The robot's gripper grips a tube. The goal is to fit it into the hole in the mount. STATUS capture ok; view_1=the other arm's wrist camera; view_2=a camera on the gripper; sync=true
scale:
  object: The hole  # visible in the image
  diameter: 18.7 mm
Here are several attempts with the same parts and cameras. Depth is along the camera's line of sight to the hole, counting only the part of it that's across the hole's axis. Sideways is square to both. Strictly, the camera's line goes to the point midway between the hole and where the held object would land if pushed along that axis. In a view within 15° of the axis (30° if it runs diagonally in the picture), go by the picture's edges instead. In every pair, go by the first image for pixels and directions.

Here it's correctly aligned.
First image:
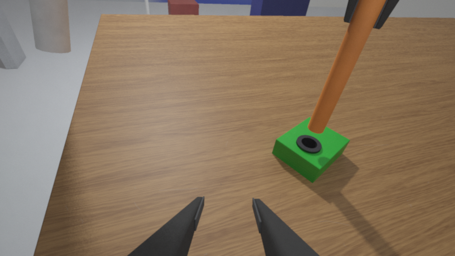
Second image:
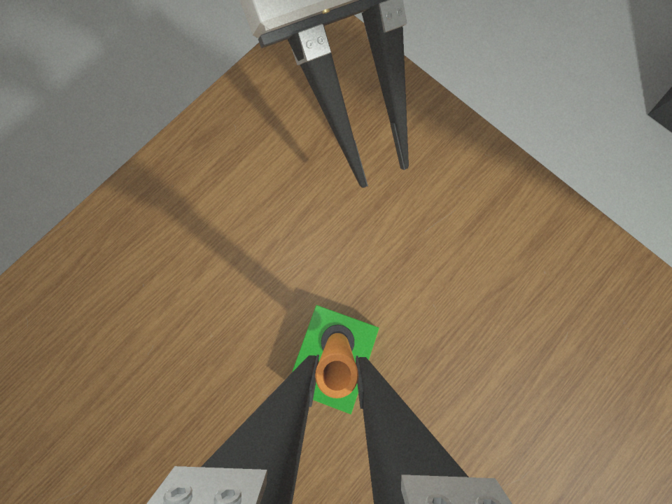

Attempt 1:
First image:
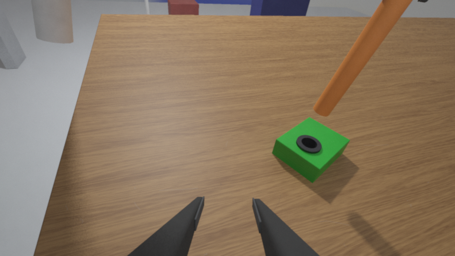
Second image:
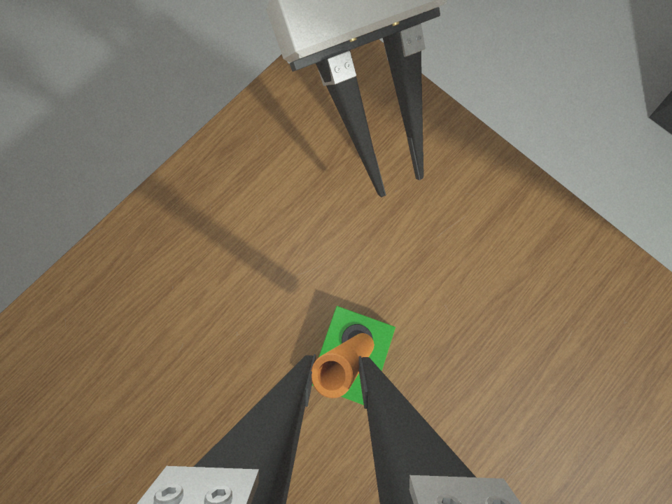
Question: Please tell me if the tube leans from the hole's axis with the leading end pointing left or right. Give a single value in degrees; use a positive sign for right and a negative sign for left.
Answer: -9

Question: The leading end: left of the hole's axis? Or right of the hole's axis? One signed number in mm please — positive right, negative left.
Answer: -2.0

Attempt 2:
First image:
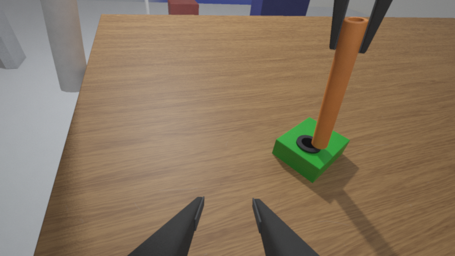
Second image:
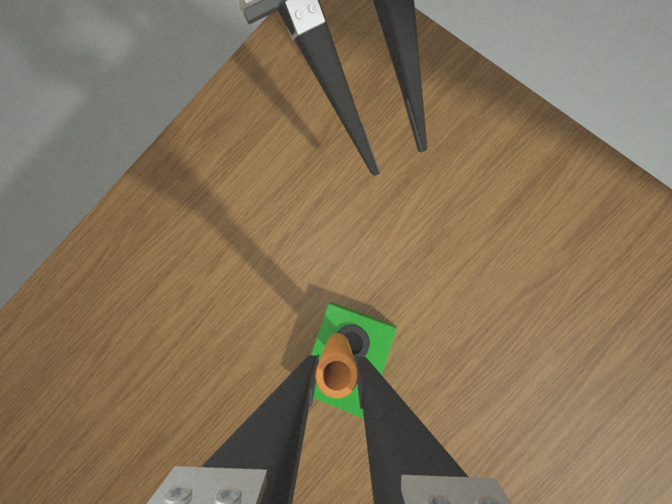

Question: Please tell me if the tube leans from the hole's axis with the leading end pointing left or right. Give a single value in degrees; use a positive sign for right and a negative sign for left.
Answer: 7

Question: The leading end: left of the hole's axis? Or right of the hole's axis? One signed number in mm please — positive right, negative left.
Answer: 10.8
